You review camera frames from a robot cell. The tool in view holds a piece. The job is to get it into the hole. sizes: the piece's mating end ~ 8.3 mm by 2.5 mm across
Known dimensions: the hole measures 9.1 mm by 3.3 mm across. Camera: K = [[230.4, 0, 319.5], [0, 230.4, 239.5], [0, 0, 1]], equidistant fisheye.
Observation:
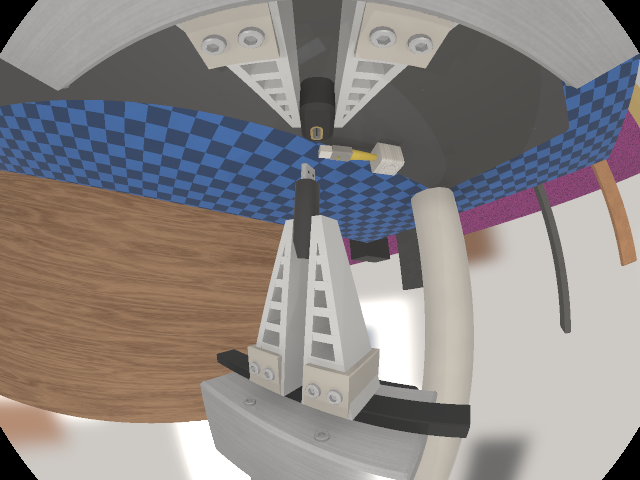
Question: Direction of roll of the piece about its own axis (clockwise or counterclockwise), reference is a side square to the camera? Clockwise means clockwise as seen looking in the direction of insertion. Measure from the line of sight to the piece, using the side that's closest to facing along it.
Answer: Counterclockwise

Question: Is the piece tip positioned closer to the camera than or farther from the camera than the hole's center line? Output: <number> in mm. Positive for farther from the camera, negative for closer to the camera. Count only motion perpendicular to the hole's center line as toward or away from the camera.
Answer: 0.0

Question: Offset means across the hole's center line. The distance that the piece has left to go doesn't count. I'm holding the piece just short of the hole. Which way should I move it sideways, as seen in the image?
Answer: Right.

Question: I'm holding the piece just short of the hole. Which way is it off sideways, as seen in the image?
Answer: Left.

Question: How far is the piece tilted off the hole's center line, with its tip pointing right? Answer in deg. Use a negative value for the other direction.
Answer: 1

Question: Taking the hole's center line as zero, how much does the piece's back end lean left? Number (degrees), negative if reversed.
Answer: 1

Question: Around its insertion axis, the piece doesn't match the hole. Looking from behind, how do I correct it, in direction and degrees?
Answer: Clockwise by 27°

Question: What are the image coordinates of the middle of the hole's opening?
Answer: (316, 133)

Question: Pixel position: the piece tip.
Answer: (308, 166)

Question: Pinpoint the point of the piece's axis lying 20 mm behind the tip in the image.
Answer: (306, 215)

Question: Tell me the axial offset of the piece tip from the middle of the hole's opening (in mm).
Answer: 15.9

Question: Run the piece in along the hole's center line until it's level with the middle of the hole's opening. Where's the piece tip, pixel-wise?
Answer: (308, 133)

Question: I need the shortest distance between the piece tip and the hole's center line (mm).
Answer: 3.3
